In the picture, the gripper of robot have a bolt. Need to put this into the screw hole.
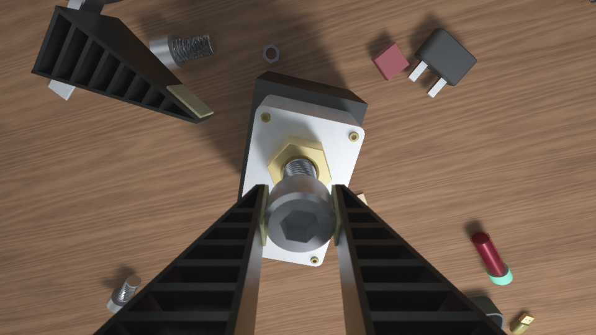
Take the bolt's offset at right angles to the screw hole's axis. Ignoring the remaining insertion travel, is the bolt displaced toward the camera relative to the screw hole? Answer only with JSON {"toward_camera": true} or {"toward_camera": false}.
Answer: {"toward_camera": true}

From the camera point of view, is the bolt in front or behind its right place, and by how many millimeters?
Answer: In front, 0.9 mm

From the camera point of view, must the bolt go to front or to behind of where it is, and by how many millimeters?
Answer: To behind, 0.9 mm
